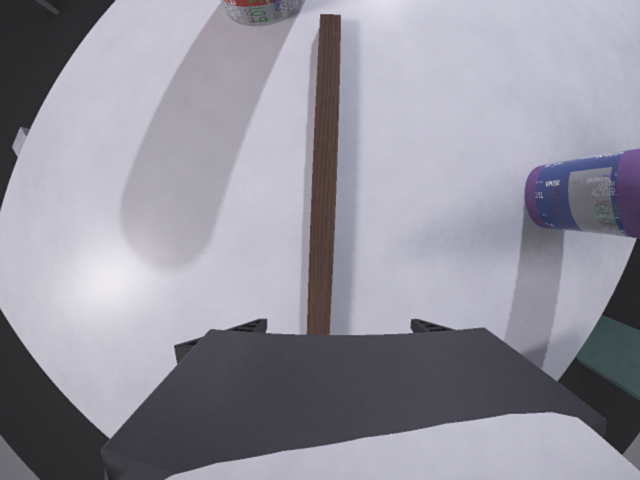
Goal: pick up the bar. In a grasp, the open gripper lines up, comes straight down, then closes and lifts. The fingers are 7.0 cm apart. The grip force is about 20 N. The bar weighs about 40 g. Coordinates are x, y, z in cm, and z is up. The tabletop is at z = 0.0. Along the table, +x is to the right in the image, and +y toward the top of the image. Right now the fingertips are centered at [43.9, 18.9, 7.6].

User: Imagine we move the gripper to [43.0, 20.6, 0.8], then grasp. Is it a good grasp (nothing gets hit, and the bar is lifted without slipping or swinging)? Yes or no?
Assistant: Yes

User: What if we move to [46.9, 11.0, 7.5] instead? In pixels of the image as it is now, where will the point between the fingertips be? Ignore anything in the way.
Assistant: [386, 438]

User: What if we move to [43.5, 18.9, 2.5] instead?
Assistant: [330, 294]

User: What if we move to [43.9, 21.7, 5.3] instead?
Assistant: [338, 258]

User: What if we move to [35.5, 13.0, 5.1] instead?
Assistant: [209, 386]
